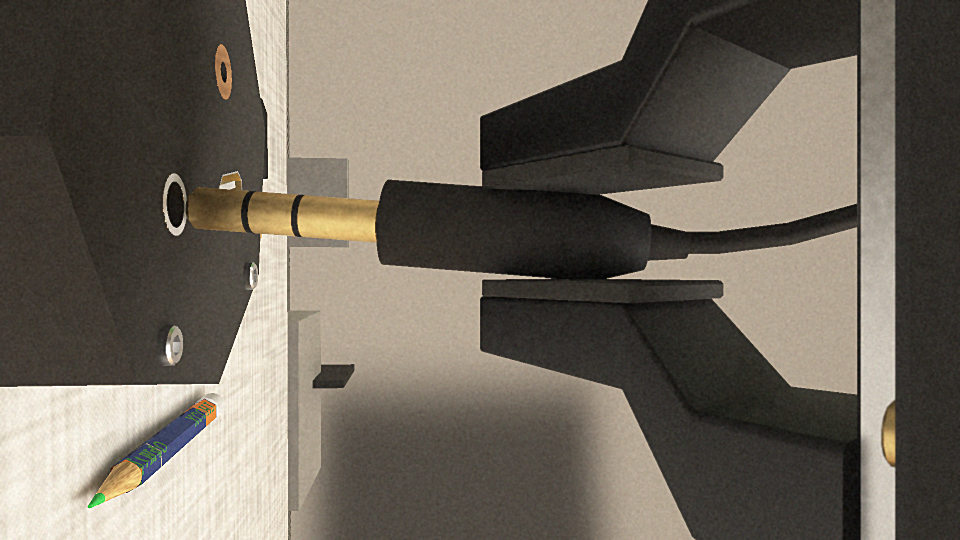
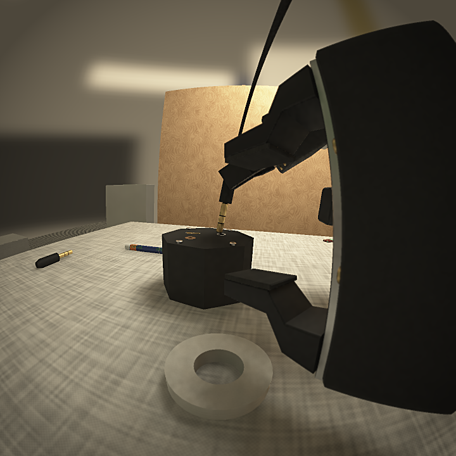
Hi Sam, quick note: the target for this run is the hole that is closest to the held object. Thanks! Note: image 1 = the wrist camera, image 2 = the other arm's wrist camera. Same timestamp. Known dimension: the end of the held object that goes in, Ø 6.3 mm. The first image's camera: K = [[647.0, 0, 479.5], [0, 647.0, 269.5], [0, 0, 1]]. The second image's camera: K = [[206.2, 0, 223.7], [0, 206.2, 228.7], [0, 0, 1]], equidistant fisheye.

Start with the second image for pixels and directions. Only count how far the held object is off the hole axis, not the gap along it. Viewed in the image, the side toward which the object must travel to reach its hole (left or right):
Right

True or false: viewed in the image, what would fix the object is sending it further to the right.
True

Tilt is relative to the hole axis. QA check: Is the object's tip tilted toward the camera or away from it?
The tip is tilted 3° toward the camera.

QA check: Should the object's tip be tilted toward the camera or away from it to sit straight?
The tip should be tilted 3° away from the camera.

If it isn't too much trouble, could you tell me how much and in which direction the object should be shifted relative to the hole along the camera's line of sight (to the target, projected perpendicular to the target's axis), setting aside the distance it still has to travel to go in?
1 mm toward the camera

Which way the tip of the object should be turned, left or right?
It should be turned to the right.
